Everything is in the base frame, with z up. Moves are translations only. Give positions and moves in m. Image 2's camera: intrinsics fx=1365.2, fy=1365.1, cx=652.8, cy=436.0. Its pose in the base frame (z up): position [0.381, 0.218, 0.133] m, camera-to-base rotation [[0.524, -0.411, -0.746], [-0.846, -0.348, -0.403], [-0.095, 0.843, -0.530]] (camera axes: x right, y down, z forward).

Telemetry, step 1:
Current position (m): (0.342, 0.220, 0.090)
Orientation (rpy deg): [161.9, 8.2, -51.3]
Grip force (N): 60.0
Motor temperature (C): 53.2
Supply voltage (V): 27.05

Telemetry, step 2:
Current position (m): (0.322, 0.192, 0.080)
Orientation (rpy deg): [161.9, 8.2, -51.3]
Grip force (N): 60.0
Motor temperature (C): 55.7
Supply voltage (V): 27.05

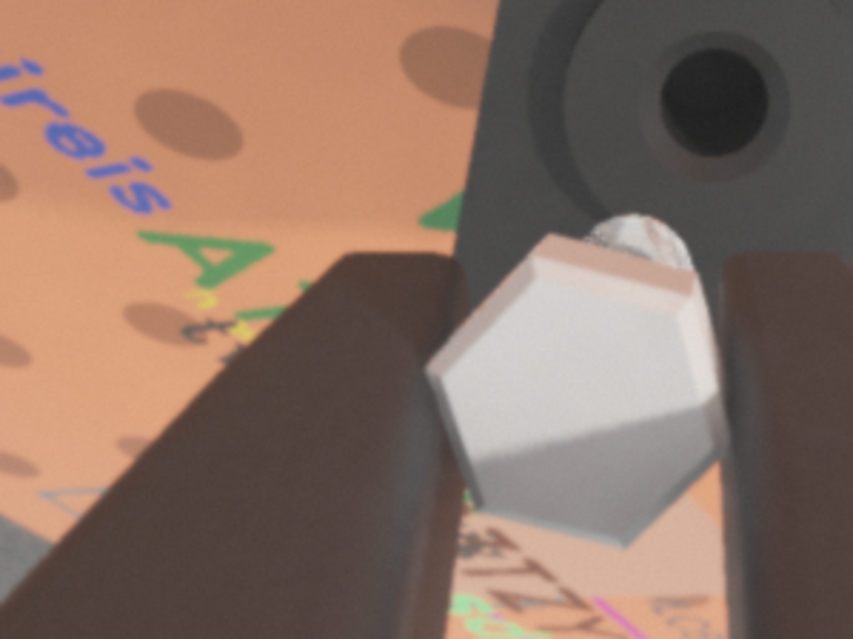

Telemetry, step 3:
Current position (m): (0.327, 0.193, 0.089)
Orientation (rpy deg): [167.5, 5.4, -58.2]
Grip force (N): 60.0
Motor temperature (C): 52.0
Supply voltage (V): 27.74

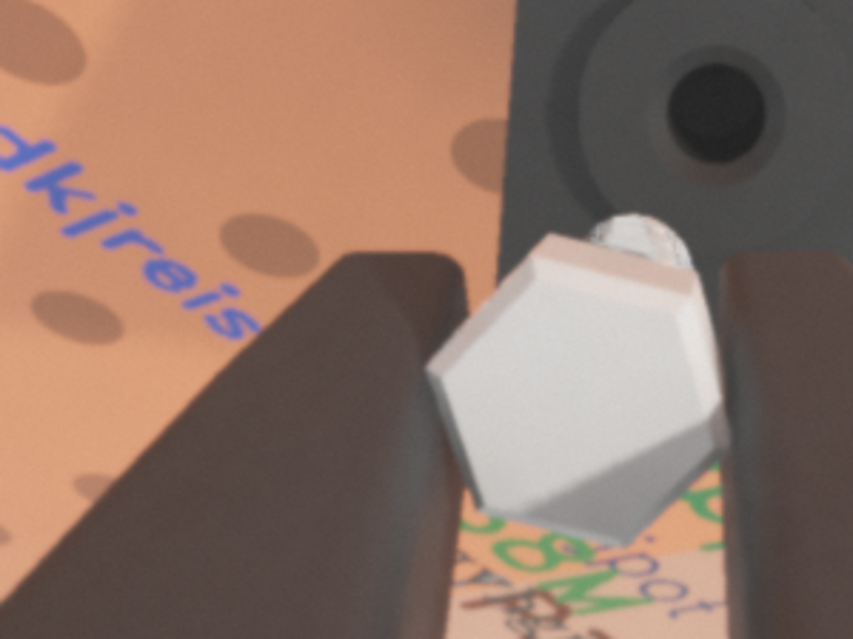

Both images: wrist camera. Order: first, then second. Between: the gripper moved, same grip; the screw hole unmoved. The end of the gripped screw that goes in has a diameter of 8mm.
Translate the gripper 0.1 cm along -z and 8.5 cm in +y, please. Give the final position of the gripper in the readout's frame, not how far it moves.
(0.327, 0.278, 0.088)

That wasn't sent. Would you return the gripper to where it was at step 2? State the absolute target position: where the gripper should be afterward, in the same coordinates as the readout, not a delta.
(0.322, 0.192, 0.080)
